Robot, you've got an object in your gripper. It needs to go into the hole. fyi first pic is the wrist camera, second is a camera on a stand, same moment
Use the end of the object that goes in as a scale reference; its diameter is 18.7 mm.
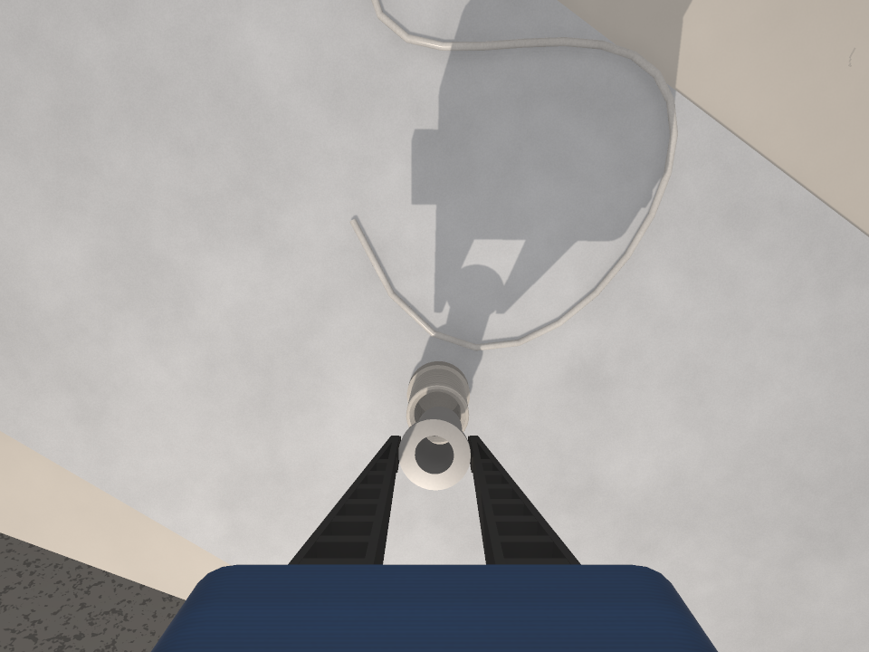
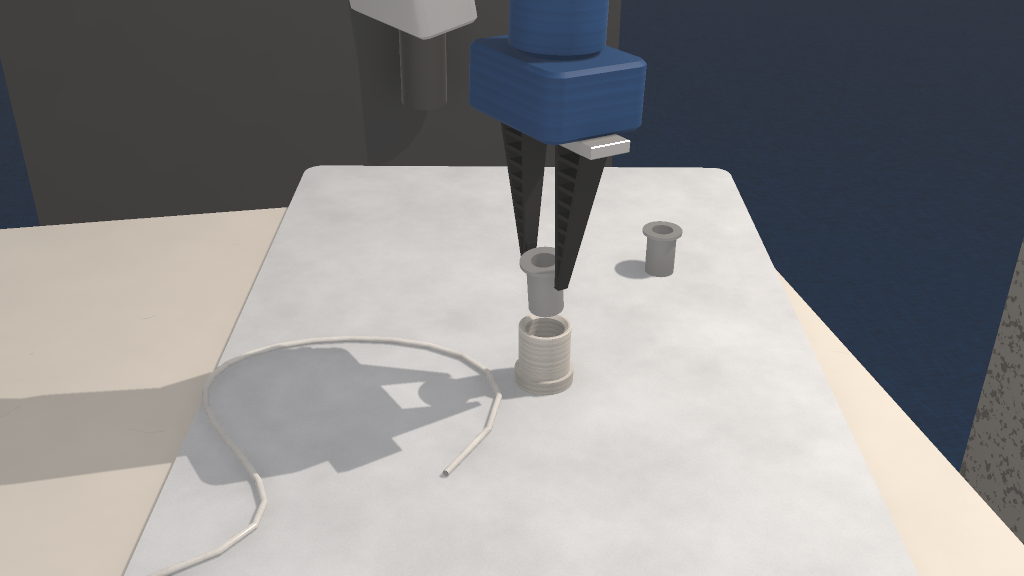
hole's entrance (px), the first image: (437,415)
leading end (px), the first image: (439,428)
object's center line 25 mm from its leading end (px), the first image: (435,450)
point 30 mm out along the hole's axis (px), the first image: (436,447)
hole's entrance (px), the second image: (545,325)
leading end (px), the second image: (546,306)
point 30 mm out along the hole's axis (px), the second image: (546,275)
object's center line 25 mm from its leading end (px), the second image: (544,267)
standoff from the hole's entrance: 1.04 cm
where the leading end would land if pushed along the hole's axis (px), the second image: (545,323)
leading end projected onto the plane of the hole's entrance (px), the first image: (439,418)
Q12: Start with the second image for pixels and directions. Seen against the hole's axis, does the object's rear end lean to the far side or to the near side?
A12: near side
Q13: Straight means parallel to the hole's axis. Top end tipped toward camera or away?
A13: toward
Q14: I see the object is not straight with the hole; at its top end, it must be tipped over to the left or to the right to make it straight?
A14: It must be tipped to the right.
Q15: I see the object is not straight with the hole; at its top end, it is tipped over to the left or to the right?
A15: It is tipped to the left.
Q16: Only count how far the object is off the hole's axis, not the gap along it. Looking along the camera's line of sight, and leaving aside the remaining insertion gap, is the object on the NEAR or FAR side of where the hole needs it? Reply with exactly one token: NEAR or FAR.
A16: FAR
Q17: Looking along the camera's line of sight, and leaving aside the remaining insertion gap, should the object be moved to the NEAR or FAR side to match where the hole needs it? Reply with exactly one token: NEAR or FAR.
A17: NEAR
